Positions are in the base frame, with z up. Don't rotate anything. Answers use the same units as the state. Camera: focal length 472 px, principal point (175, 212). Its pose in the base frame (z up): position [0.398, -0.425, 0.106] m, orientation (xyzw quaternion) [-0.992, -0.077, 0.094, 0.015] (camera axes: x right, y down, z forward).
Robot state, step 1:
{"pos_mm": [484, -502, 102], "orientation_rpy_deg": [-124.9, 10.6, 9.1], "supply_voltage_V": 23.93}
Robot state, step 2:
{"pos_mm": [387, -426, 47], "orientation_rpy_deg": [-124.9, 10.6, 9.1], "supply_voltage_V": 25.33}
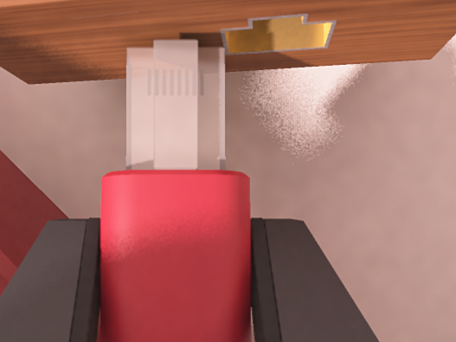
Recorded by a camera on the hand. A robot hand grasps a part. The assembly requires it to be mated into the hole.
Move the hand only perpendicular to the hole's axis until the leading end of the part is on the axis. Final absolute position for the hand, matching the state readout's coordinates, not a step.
[399, -424, 46]

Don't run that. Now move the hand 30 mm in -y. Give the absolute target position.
[387, -456, 47]

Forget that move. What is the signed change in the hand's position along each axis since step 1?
[-97, 76, -55]

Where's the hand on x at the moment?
387 mm
